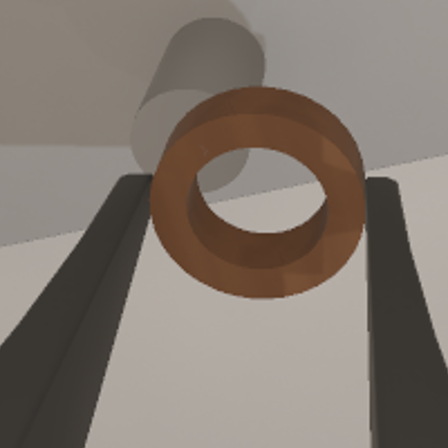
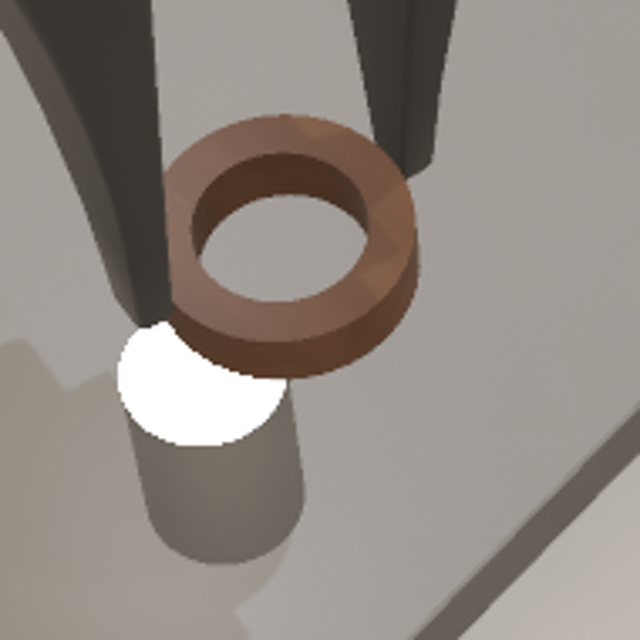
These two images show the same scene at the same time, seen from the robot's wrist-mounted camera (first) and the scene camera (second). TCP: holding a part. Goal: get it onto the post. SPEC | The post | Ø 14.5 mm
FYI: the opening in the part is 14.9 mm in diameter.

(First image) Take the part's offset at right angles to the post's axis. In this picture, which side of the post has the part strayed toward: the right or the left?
It has strayed toward the right.
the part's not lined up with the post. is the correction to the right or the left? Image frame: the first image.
to the left
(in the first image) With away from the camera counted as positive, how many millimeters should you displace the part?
2.7 mm
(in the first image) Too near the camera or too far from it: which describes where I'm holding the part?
Too near the camera.
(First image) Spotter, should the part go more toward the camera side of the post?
No
